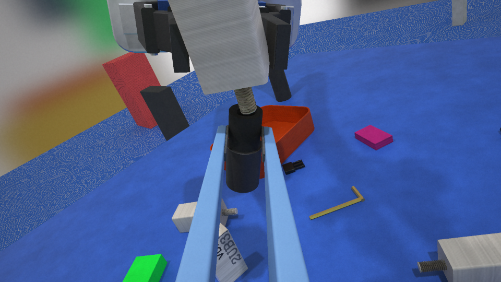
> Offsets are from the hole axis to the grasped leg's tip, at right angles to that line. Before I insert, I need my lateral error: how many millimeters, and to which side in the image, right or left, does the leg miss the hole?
1.7 mm, right
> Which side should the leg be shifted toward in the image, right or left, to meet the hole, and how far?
Left, 1.7 mm
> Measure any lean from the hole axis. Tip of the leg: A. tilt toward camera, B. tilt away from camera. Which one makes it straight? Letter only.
A
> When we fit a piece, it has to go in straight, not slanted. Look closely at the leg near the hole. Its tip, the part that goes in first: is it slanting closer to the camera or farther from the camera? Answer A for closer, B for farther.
B
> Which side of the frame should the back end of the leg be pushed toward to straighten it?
Right
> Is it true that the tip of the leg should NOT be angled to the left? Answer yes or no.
no
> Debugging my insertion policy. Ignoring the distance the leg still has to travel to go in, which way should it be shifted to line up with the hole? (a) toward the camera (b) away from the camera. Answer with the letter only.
b
